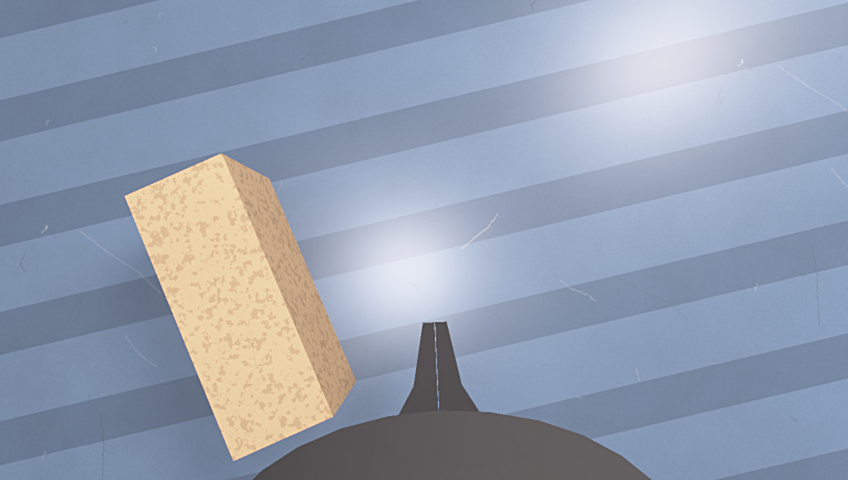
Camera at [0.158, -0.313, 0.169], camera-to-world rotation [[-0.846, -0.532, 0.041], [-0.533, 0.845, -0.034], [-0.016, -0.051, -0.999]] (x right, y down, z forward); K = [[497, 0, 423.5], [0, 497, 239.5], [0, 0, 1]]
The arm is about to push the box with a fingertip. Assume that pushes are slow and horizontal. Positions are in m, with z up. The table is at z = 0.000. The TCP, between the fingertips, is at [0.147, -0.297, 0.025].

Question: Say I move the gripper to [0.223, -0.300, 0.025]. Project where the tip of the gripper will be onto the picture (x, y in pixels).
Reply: [220, 184]

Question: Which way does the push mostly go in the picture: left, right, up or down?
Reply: left

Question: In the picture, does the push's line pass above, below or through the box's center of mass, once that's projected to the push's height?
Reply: Above it

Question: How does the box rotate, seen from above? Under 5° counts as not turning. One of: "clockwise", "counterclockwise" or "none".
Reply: counterclockwise

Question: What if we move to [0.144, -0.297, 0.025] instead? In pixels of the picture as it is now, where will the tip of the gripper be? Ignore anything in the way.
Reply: [442, 338]

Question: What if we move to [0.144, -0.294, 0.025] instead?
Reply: [439, 346]
